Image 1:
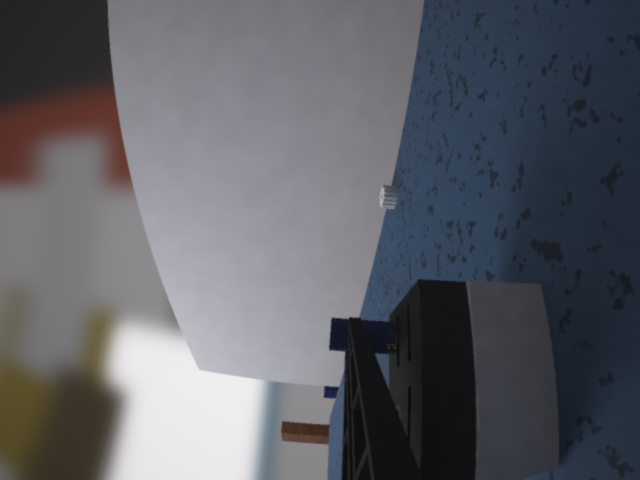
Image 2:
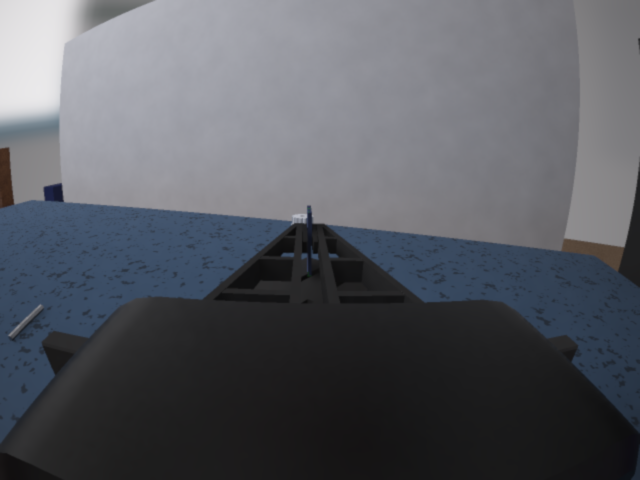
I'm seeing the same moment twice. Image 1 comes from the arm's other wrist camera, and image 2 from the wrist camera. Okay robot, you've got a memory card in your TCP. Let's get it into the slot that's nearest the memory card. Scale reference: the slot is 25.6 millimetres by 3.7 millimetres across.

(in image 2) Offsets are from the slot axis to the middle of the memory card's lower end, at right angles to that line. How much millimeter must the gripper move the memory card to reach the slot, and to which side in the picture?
2 mm to the right
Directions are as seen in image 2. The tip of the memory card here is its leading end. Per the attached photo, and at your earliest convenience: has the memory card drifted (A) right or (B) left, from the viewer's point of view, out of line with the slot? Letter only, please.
B
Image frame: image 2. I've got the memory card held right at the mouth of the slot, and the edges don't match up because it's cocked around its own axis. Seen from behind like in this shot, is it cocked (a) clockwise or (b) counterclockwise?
b
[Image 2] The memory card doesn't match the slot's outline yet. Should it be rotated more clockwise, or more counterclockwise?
It should be rotated more clockwise.
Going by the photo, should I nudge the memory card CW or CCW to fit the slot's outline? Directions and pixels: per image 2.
Nudge it 38° CW.
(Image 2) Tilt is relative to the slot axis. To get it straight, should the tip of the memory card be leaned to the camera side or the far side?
Lean it 3° to the far side.
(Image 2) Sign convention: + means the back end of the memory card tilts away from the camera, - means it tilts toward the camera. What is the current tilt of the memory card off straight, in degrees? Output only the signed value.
+3
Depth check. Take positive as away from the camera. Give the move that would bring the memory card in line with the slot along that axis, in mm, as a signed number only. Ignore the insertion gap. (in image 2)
-5
